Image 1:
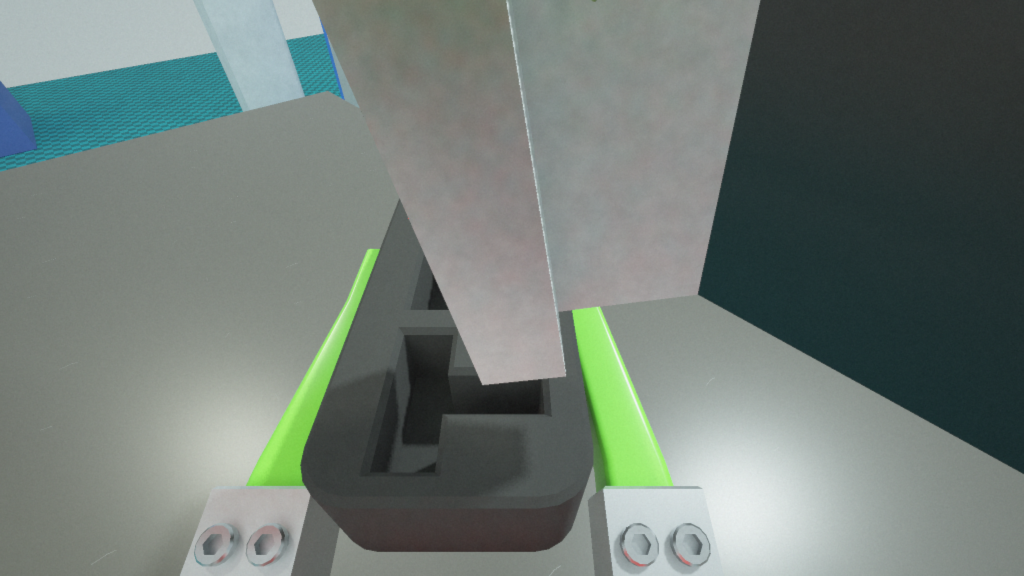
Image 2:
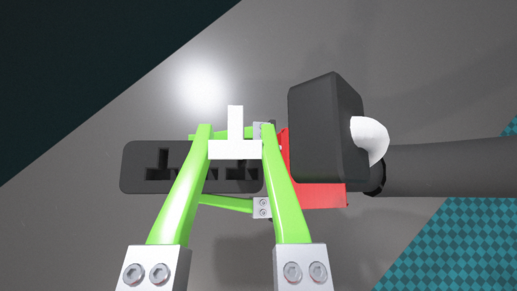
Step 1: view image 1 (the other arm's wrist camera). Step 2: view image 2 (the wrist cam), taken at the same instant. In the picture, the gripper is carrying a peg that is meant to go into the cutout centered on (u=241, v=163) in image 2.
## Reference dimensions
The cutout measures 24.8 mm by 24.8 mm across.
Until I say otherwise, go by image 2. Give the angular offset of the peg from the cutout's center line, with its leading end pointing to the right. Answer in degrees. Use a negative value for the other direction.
-2
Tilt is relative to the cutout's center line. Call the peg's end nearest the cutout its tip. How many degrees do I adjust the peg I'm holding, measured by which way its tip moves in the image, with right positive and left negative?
2°
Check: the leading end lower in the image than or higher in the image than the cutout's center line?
higher
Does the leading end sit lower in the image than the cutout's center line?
no
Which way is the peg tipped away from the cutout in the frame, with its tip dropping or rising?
rising
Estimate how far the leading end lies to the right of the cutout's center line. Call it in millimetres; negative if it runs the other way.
-1
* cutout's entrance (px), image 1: (465, 390)
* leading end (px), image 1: (584, 289)
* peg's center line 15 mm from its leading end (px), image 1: (576, 184)
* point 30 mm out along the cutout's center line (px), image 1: (444, 237)
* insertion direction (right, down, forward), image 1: [0.00, 0.73, 0.69]
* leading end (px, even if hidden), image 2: (239, 137)
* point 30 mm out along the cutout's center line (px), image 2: (239, 159)
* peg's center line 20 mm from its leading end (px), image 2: (238, 135)
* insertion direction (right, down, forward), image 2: [-0.02, 0.19, 0.98]
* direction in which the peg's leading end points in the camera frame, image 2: [-0.05, 0.00, 1.00]
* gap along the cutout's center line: 21 mm
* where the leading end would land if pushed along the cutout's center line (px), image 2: (241, 143)
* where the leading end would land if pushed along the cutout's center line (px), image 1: (567, 386)
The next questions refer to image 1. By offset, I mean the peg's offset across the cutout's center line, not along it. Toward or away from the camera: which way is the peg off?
Away from the camera
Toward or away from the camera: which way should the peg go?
Toward the camera
